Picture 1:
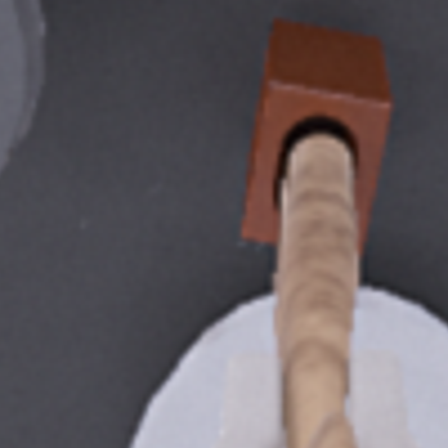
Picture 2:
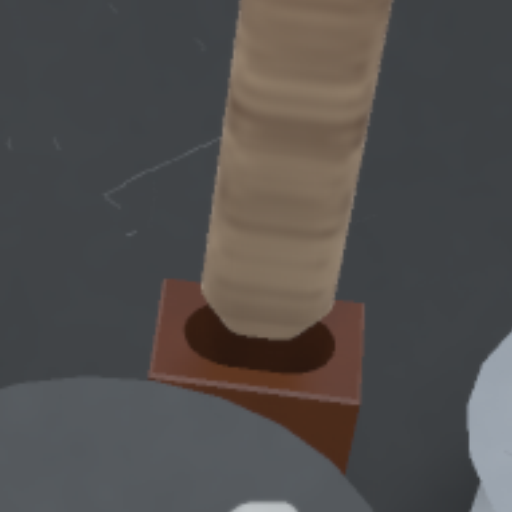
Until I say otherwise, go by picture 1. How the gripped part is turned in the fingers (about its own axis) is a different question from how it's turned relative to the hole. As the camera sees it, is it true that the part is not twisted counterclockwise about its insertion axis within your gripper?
Yes
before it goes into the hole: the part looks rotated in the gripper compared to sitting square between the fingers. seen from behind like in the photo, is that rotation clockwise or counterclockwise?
clockwise
